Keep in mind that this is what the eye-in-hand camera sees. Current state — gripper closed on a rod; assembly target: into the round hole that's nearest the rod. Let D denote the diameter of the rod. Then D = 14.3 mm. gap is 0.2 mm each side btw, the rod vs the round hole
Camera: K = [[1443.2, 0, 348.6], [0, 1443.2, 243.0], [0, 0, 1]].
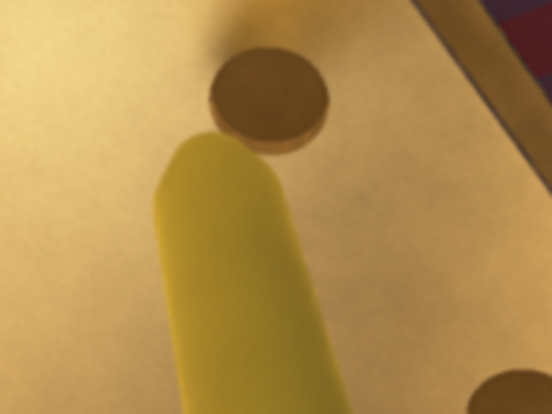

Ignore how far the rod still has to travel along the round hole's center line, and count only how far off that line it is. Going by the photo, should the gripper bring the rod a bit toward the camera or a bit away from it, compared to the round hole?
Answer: A bit toward the camera, 1.8 mm.

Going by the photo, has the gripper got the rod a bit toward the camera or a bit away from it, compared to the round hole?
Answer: A bit away from the camera, 1.8 mm.

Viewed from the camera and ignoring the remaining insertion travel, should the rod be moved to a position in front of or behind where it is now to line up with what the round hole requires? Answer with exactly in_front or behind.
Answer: in_front

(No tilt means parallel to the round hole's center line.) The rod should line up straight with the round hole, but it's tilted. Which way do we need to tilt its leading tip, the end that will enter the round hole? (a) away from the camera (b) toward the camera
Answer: b

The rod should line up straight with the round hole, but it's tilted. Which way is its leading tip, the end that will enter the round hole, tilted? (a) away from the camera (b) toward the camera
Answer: a

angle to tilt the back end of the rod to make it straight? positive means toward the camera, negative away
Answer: -2°

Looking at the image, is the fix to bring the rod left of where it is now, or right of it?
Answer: The fix is to bring it right.

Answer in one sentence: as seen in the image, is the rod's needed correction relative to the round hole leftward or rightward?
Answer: Its needed correction is rightward.

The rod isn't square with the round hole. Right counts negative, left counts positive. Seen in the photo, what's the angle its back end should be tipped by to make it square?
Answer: 11°
